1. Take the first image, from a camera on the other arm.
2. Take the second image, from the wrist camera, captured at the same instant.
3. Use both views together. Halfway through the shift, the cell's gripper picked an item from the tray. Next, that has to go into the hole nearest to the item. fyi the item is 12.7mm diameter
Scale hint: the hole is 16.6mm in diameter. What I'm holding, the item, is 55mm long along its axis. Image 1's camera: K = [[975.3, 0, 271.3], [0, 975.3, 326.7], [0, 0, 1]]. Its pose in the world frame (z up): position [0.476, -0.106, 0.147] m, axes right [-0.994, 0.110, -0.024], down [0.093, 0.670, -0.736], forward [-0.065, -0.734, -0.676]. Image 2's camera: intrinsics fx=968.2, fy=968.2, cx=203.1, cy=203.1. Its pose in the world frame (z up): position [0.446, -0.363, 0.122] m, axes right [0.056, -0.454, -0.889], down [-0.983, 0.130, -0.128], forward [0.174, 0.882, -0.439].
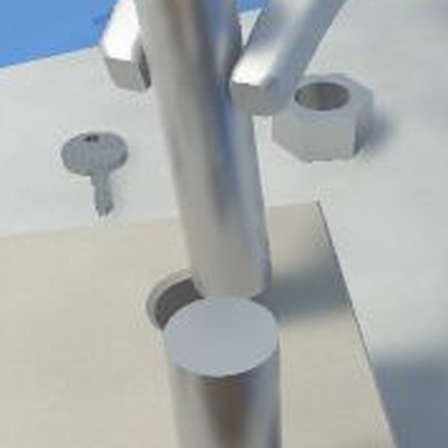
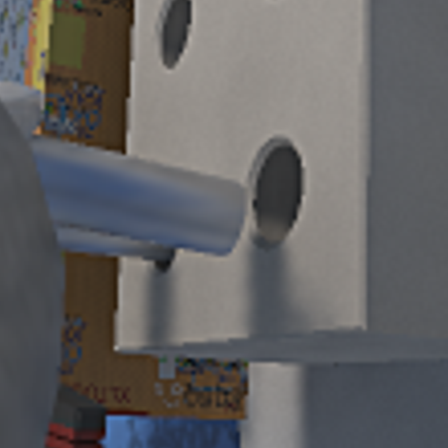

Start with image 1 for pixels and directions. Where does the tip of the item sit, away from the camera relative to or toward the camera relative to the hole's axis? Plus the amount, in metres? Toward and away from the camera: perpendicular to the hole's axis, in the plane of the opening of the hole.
0.0019 m toward
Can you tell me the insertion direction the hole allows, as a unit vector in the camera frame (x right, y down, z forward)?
[0.02, 0.74, 0.68]
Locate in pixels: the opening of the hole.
[203, 302]
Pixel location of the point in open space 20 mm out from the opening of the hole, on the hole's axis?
[194, 201]
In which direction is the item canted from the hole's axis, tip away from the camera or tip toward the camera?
Away
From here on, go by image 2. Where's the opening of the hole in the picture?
[272, 192]
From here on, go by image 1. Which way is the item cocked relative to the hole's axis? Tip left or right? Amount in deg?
4° right
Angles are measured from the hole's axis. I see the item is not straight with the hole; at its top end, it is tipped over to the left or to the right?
It is tipped to the left.
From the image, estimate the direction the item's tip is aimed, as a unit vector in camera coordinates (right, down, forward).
[0.10, 0.69, 0.72]
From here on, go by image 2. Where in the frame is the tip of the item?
[228, 218]
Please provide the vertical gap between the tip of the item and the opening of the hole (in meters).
0.0069
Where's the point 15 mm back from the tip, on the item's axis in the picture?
[142, 200]
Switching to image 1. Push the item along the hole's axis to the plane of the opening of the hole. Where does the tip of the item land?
[234, 307]
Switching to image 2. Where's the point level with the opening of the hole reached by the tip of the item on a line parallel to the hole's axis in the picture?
[264, 223]
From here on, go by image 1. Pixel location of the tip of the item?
[232, 274]
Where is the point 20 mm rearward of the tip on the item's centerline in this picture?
[215, 172]
